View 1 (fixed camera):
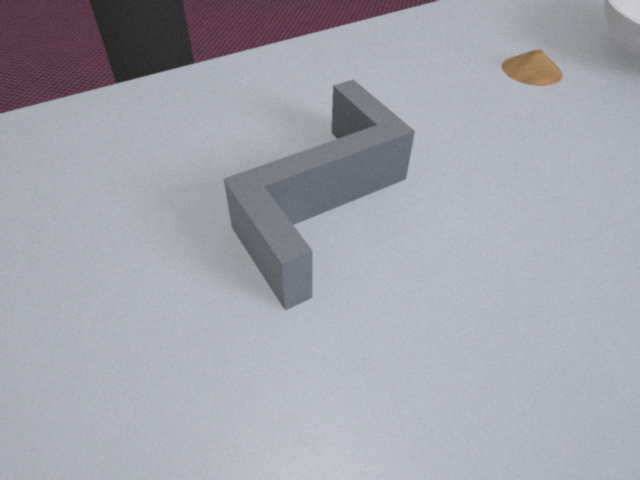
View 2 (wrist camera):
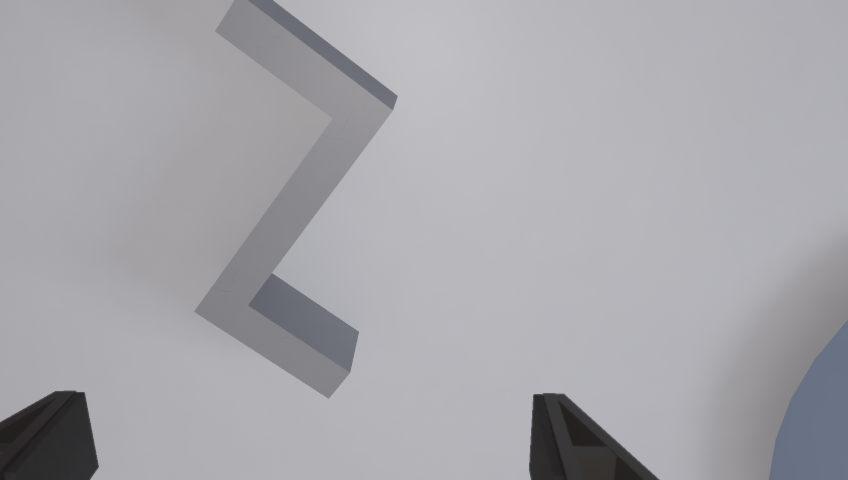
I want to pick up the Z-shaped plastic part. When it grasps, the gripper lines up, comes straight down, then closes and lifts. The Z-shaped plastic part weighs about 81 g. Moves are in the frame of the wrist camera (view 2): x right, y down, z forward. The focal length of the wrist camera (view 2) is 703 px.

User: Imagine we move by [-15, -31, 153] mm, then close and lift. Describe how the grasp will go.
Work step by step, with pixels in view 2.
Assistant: Open fingertips: [244, 239] and [429, 239]
Their height above the table: 13 mm
Way in: a finger hits the Z-shaped plastic part at [231, 275].
Answer: A finger hits the Z-shaped plastic part on the way in.

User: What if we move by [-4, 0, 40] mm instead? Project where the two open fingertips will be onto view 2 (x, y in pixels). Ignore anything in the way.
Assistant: [162, 380] and [486, 381]

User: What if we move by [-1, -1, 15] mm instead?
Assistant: [125, 401] and [509, 403]
